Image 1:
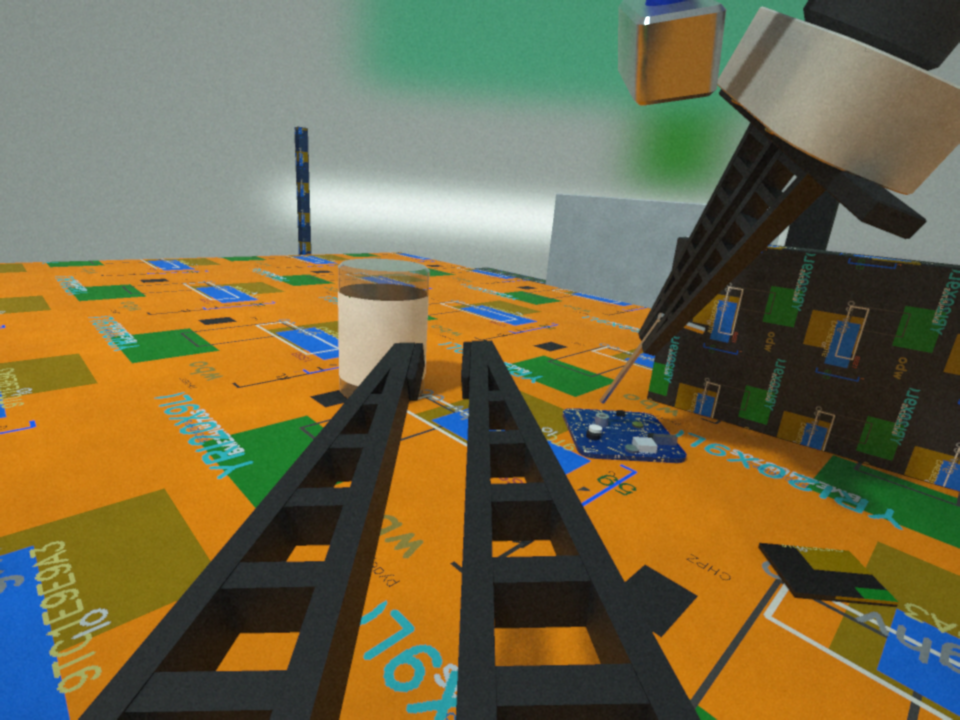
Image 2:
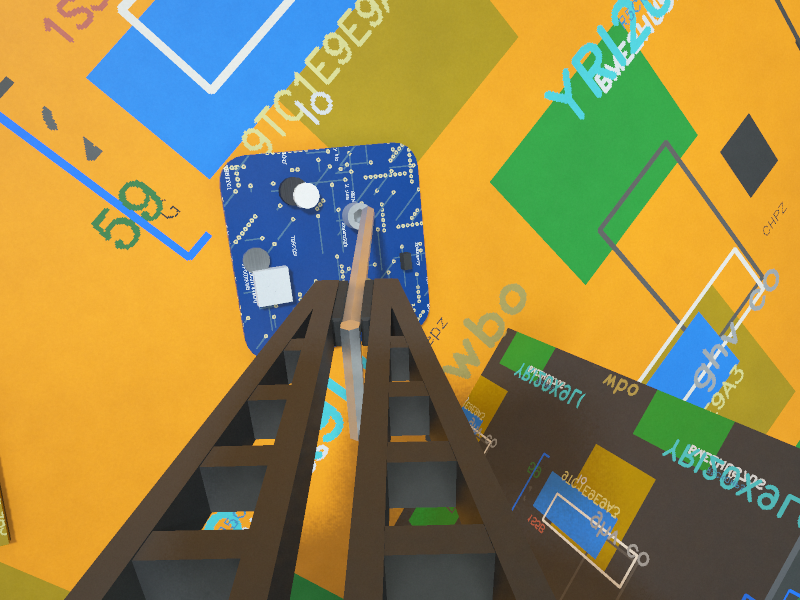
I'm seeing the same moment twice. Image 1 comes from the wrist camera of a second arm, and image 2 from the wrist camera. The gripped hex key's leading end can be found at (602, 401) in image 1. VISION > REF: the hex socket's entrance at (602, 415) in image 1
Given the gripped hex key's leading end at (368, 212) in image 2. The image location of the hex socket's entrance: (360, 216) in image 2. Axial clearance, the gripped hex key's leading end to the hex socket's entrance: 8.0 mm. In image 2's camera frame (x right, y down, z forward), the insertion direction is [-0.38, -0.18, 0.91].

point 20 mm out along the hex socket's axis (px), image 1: (608, 379)
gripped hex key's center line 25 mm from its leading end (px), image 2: (362, 252)

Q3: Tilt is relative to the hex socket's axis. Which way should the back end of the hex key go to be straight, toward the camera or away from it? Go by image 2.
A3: Away from the camera, by 19.4°.

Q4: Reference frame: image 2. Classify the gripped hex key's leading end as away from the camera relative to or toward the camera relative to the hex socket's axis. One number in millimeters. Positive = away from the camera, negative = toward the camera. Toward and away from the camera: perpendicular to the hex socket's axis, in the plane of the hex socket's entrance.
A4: -0.9
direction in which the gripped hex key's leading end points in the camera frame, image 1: [-0.32, 0.70, 0.63]

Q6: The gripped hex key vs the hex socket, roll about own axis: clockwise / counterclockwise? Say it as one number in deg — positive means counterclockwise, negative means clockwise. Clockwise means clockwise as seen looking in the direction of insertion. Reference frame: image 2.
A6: -0.8

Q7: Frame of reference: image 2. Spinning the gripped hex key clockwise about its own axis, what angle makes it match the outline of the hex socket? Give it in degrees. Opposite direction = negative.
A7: -0.8
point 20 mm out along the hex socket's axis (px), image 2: (388, 221)

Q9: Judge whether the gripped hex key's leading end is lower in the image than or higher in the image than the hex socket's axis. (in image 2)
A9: higher
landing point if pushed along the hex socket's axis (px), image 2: (357, 210)

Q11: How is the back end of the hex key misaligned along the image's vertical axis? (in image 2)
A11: Tilted down
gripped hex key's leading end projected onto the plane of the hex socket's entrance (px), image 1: (599, 415)
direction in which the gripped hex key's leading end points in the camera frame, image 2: [0.00, -0.47, 0.89]

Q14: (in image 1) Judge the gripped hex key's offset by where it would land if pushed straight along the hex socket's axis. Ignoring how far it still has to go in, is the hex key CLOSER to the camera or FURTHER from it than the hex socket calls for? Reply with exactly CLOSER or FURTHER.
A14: CLOSER

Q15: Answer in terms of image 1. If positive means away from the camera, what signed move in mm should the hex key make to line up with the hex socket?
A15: +0.9 mm
